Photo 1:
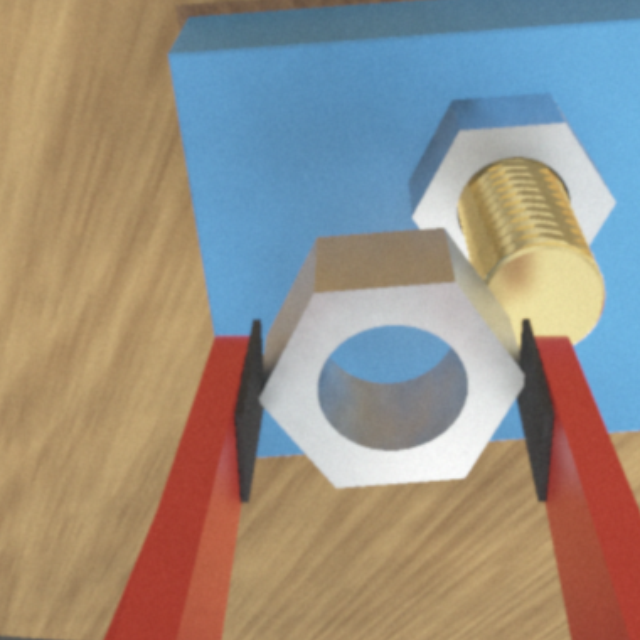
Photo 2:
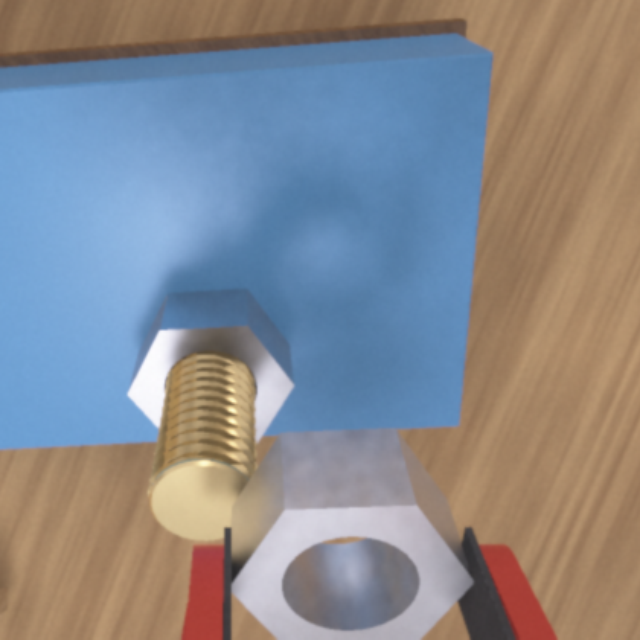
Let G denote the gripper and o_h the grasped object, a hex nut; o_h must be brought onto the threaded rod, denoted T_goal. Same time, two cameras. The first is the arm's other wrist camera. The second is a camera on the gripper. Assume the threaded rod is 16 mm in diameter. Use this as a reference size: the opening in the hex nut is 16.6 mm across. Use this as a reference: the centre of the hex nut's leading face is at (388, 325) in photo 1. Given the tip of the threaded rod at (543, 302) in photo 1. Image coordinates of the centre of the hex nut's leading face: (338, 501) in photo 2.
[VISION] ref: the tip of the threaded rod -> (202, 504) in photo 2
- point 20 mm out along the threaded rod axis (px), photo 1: (573, 397)
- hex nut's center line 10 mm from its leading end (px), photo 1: (391, 371)
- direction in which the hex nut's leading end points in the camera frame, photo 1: [-0.04, -0.44, 0.90]
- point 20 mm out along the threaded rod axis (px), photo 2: (193, 633)
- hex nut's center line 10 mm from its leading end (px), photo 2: (346, 561)
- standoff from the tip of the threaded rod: 0.0015 m
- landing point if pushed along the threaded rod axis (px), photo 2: (336, 493)
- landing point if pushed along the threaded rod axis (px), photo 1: (387, 319)
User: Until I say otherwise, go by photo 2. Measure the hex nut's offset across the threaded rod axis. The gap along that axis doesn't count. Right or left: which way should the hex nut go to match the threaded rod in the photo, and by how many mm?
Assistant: Left, 19.0 mm
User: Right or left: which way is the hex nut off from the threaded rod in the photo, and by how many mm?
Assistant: Right, 19.0 mm
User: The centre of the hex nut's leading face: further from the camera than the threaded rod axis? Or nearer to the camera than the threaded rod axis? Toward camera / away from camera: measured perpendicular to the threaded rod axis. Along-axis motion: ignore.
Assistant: nearer
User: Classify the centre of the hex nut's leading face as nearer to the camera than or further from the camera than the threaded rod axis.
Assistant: nearer
